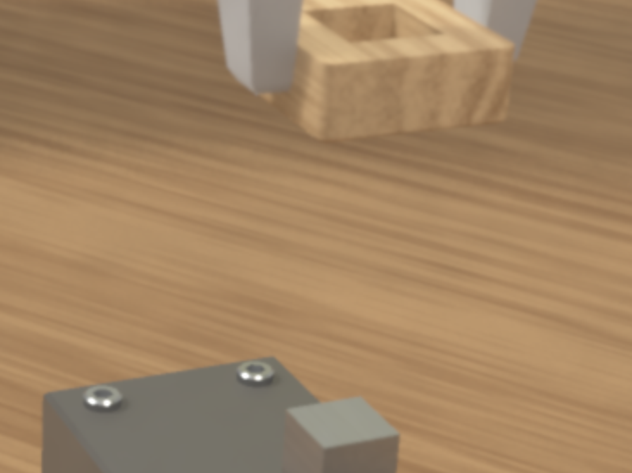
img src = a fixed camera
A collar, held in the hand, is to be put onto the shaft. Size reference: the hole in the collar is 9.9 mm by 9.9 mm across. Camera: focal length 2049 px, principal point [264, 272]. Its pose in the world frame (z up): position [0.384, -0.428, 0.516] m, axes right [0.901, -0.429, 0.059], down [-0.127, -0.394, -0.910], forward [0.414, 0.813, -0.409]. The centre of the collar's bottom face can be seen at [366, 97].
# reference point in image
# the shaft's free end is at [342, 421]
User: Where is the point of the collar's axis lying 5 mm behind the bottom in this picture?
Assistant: [370, 47]
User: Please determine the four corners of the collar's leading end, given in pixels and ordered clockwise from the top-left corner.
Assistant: [227, 73], [406, 56], [509, 122], [320, 144]
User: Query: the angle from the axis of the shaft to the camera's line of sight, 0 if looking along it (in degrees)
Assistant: 62°
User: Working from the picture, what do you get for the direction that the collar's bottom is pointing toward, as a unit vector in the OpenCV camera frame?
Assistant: [-0.06, 0.91, 0.41]
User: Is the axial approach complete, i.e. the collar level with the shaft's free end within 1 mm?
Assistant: no
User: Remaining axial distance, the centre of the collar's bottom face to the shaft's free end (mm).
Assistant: 34.7 mm
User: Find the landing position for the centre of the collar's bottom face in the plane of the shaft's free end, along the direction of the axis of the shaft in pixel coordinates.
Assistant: [338, 419]
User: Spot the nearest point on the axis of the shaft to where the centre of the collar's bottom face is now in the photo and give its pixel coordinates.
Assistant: [370, 99]
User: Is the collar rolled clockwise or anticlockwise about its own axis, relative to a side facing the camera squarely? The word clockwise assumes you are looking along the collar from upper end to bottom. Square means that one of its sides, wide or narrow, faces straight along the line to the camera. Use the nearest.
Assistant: anticlockwise
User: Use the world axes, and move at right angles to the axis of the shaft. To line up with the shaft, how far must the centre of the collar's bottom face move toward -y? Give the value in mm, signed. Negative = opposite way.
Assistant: 0.5
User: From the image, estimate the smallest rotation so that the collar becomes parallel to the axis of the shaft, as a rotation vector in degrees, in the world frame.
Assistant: [0, 0, 0]
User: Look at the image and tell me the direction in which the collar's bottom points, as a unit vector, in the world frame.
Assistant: [0.00, 0.00, -1.00]
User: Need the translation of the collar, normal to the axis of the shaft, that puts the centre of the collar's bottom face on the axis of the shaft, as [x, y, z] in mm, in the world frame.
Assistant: [0.2, -0.5, 0.0]
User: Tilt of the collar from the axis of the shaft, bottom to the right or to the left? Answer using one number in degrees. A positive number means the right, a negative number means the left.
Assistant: 0
